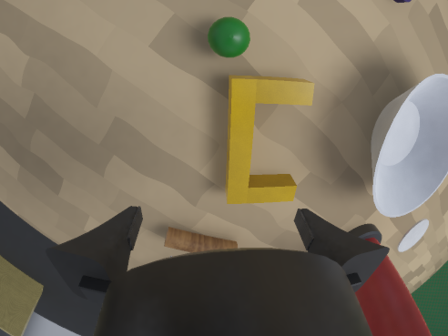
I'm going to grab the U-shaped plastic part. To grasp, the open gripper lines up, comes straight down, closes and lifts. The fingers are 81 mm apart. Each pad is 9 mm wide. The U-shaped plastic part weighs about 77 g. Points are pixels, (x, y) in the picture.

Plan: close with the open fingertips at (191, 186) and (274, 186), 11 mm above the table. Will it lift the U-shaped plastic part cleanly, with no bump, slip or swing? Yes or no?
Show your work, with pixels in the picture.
Way in: a finger hits the U-shaped plastic part at (277, 189).
Answer: No
